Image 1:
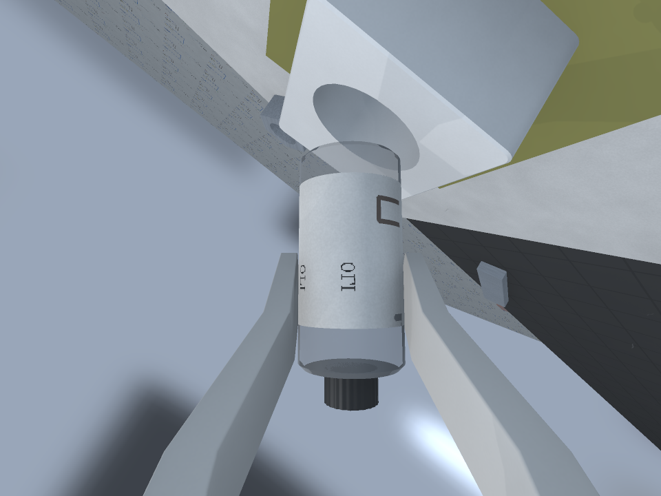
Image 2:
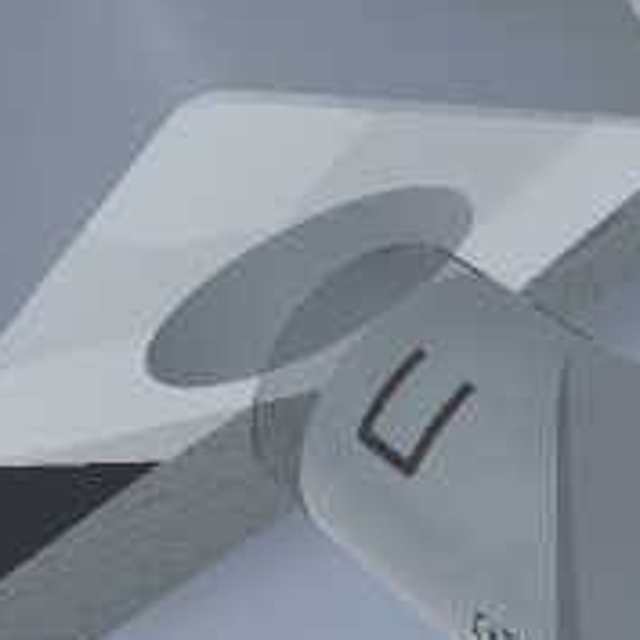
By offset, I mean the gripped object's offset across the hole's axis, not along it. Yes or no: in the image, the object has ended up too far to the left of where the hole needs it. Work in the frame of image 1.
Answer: No
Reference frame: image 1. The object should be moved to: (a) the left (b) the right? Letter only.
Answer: a
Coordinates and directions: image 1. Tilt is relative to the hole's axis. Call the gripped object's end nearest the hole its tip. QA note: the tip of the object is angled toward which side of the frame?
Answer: Left
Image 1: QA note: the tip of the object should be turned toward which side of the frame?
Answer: Right
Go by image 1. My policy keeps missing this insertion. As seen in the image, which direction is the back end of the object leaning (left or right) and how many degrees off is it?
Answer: Right, 32 degrees
